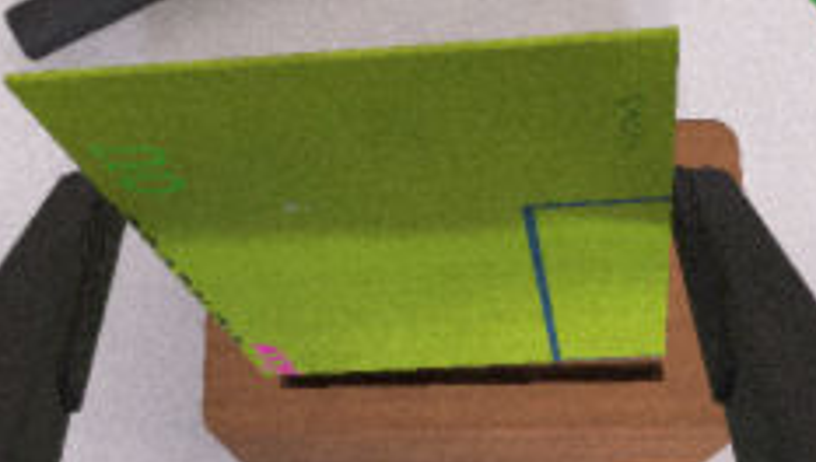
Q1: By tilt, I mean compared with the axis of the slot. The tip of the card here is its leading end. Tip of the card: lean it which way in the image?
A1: Left

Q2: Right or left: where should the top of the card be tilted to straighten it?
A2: right

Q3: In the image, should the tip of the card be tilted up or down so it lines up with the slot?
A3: up

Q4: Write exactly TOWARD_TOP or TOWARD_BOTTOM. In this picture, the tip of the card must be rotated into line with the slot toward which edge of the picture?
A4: TOWARD_TOP

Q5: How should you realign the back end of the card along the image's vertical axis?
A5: Tilt it down

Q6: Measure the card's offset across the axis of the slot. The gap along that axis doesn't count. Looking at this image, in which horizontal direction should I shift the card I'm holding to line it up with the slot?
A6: To the right.

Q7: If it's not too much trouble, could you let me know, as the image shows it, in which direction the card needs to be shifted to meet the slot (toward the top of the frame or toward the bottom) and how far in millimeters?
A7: Toward the top of the frame, 2 mm
